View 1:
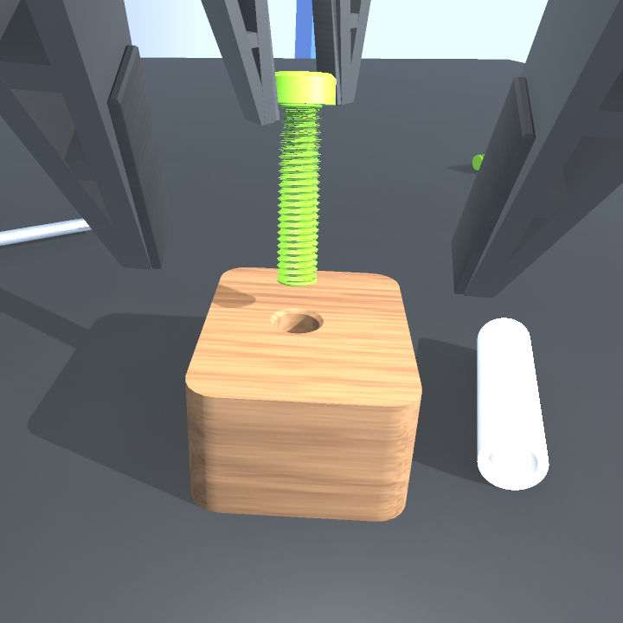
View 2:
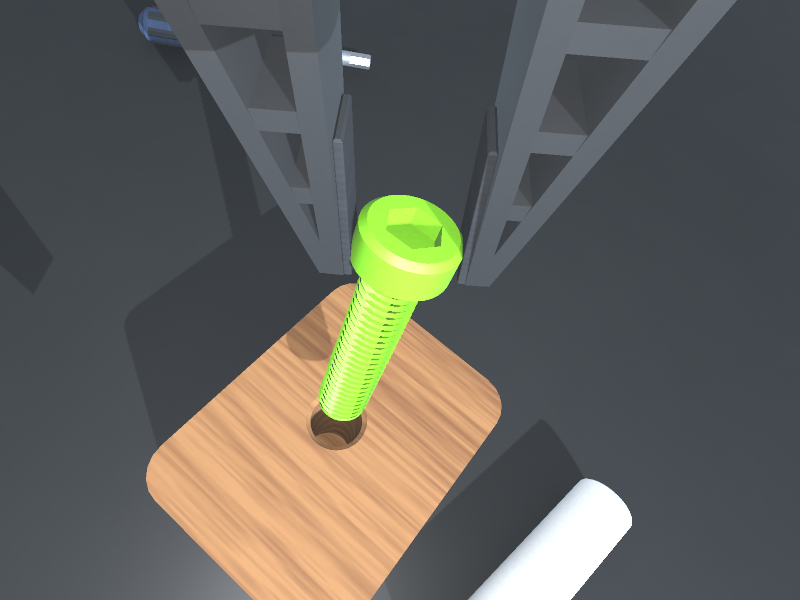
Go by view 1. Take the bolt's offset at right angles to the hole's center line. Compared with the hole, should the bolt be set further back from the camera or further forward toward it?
Further forward
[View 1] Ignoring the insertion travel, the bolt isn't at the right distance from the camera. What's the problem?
It's too far from the camera.
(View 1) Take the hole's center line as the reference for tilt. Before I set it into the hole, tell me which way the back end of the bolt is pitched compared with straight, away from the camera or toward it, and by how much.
Away from the camera by 12°
